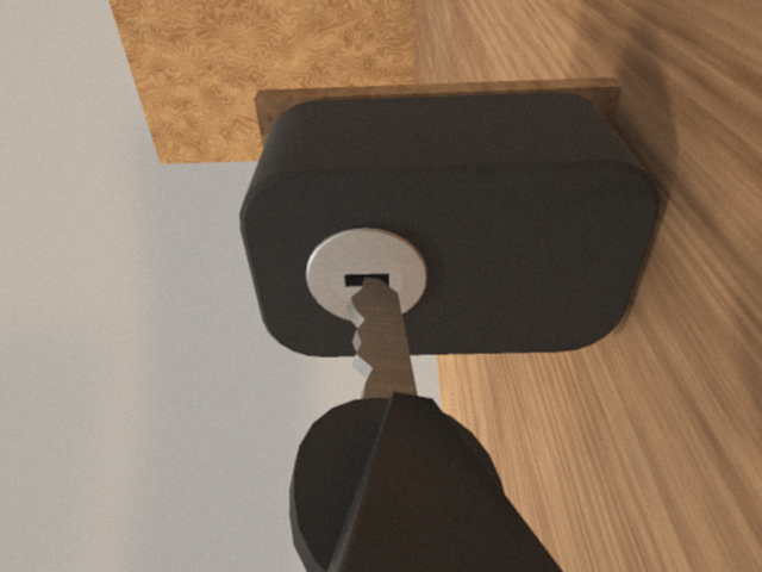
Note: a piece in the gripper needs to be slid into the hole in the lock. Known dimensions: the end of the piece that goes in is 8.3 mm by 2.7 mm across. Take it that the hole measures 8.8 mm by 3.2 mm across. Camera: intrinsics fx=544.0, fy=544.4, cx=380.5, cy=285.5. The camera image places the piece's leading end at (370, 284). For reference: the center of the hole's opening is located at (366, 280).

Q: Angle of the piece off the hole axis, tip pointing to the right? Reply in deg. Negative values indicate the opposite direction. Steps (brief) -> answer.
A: Tip at (370, 284)
20 mm back along its center line: (383, 376)
If it were straight, that would be at (367, 374)
The difference has a component of 16.0 px to the right
At about 7.07 px/mm, that's 16.0 / 7.07 = 2.3 mm
Its rear end leans asin(2.3 / 20) = 7° that way, so its tip points to the left
Answer: -7
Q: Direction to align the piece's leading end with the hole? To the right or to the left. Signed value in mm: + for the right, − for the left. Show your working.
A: Tip at (370, 284), hole at (366, 280)
Gap along the axis ≈ 11.9 mm
Pushed straight in, it lands at (371, 243)
Its miss has a component of 3.2 px to the right
Scale that way ≈ 5.23 px/mm
Offset = 3.2 / 5.23 = 0.6 mm
Answer: -0.6
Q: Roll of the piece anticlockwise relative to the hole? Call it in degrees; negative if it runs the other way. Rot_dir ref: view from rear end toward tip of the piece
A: -17
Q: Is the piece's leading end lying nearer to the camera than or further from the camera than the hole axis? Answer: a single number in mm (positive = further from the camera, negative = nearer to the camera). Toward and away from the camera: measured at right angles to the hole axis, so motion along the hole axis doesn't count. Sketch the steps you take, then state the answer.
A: Tip at (370, 284), hole at (366, 280)
Gap along the axis ≈ 11.9 mm
Pushed straight in, it lands at (371, 243)
Its miss has a component of 37.1 px nearer to the camera
Scale that way ≈ 4.16 px/mm
Offset = 37.1 / 4.16 = 8.9 mm
Answer: -8.9
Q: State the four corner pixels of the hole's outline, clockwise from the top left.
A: (343, 274), (389, 273), (389, 285), (345, 286)
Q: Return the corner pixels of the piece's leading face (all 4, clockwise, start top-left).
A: (364, 277), (379, 278), (375, 290), (361, 288)
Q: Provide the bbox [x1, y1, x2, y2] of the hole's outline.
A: [343, 273, 389, 286]
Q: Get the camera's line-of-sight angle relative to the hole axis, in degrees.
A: 39 deg
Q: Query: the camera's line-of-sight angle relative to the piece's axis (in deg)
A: 41 deg
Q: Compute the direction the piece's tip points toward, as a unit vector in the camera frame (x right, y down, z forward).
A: [-0.11, -0.66, 0.75]
